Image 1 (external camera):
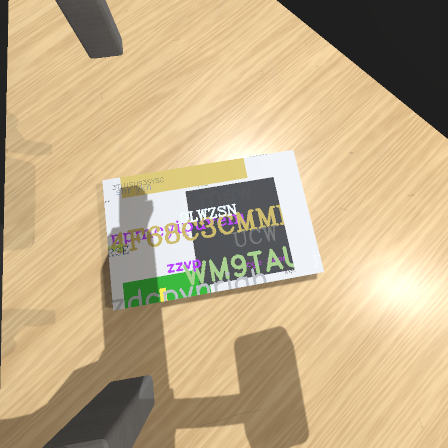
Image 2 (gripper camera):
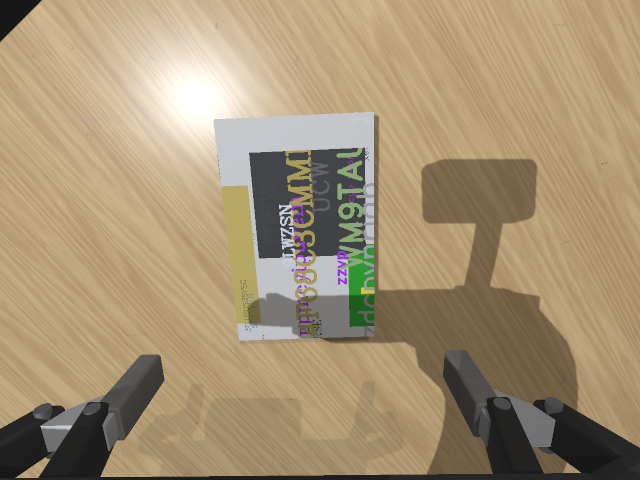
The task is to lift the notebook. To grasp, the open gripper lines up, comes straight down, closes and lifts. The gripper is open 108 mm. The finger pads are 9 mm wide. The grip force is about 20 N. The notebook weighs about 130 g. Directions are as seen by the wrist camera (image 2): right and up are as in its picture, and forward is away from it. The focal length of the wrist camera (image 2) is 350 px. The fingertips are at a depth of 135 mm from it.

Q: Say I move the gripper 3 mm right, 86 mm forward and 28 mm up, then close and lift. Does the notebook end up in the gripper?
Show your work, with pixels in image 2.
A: Open fingertips: (229, 273) and (400, 270)
Their height above the table: 14 mm
Way in: clear.
Between the pads: nothing. They close 2 mm short of it.
Answer: No.

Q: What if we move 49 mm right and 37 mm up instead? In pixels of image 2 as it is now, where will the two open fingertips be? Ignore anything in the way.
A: (289, 273) and (571, 267)

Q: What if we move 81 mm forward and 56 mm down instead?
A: (221, 411) and (396, 409)

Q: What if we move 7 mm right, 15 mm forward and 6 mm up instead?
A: (193, 341) and (447, 337)
